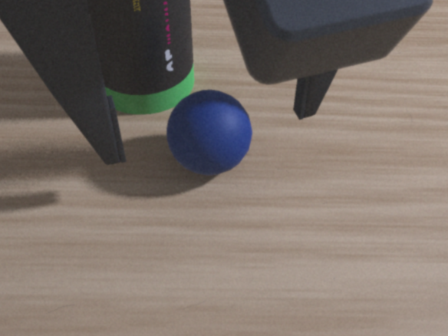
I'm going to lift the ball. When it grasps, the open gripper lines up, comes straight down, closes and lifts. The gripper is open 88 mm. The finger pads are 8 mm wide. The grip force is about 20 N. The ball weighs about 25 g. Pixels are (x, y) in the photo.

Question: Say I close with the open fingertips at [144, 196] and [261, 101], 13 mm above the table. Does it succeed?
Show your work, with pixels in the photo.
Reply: Way in: clear.
The fingers overlap it by 30 mm from their tips.
Width at the pads: 42 mm
Once gripped, the pads press on it head-on.
Weight: about 25 g
Center of mass: [209, 132], 1 mm horizontally from the middle of where it's gripped
The pads can hold that.
Answer: Yes.
